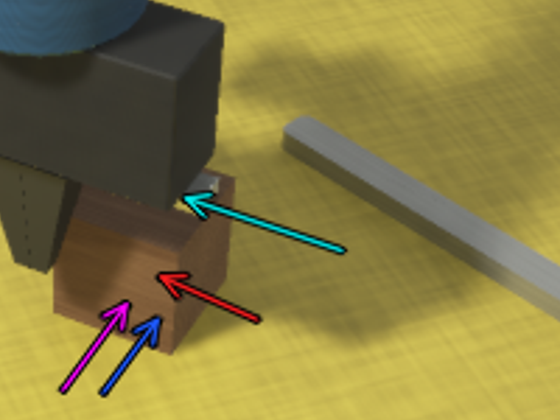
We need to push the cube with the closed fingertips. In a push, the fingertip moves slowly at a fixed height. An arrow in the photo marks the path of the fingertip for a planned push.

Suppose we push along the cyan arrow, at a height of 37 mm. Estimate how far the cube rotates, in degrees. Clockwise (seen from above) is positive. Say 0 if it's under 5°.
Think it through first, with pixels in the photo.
The push goes from (342, 250) to (186, 198).
In the photo, it goes mostly left.
The center of mass is at (143, 245). Projected to the push's height, it's at (144, 219).
The push's line passes above the center of mass.
Pushing left, above the center of mass, turns it counterclockwise.
Answer: -26
